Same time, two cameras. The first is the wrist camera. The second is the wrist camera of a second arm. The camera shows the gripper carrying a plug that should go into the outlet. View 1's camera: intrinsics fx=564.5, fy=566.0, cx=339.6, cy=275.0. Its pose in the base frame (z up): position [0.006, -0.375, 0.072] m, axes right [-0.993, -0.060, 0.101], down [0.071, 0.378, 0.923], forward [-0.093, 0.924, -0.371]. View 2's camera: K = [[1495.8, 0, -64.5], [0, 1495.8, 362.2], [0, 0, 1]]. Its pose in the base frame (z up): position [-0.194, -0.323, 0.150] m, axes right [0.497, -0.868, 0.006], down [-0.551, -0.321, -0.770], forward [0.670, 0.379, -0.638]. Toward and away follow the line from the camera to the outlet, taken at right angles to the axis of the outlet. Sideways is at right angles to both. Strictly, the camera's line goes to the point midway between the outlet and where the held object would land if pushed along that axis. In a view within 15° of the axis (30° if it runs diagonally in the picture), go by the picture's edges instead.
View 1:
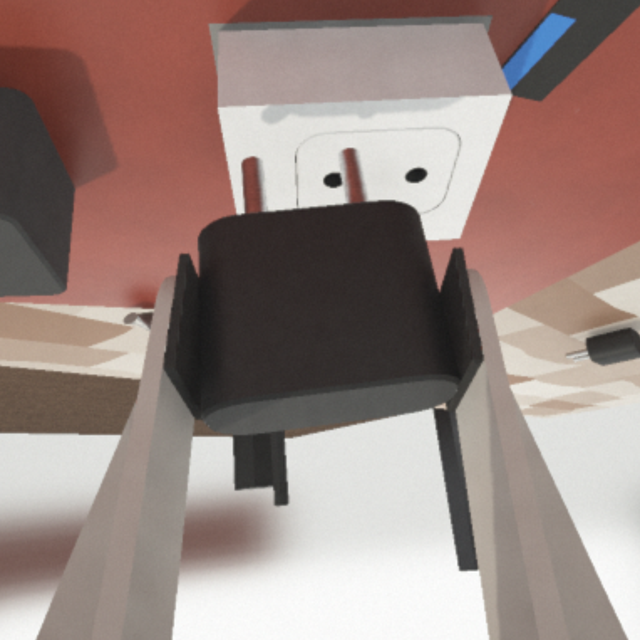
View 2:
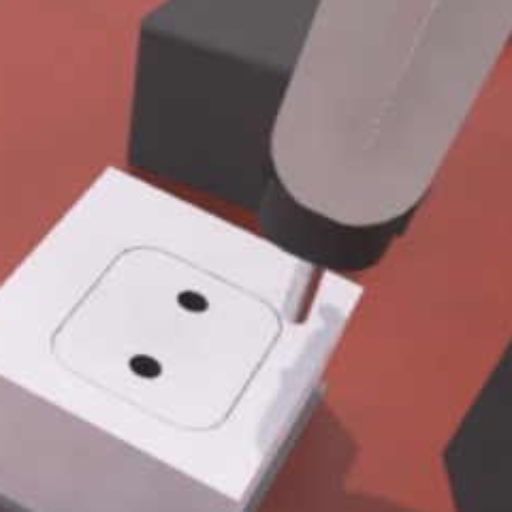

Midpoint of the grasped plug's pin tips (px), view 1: [300, 157]
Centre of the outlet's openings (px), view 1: [375, 177]
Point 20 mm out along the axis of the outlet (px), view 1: [389, 248]
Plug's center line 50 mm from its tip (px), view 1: [333, 406]
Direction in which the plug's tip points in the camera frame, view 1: [-0.14, -0.87, 0.48]
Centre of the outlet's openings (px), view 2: [169, 333]
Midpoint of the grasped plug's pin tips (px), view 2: [312, 283]
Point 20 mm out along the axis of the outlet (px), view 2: [206, 237]
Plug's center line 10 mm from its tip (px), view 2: [329, 235]
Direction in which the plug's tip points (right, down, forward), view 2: [-0.10, 0.71, 0.70]
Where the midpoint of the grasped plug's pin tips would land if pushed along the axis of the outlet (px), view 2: [296, 318]
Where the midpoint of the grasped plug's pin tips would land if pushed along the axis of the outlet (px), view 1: [297, 130]
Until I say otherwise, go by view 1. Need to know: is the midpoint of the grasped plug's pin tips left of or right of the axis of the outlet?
Left
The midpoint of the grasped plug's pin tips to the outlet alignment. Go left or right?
Right
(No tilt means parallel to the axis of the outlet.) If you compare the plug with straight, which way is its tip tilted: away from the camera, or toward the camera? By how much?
Toward the camera, 3.8 degrees
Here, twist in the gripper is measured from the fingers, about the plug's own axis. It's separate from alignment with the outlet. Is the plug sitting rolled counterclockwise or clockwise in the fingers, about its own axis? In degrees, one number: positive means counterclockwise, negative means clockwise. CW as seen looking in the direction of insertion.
-0.3
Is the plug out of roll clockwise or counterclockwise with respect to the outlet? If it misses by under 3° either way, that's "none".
none
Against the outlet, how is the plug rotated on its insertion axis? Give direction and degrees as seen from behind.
Anticlockwise 1.5°
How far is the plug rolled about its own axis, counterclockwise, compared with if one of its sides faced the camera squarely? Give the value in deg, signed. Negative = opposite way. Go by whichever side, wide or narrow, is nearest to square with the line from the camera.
-2.7
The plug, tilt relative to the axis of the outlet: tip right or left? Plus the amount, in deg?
Left, 1.0°
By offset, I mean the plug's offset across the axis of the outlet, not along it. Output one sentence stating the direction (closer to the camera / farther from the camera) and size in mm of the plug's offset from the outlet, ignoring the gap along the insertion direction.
The plug is 18 mm closer to the camera.
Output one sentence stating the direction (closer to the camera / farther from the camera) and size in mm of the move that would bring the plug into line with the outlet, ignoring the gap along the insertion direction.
Move it 18 mm farther from the camera.
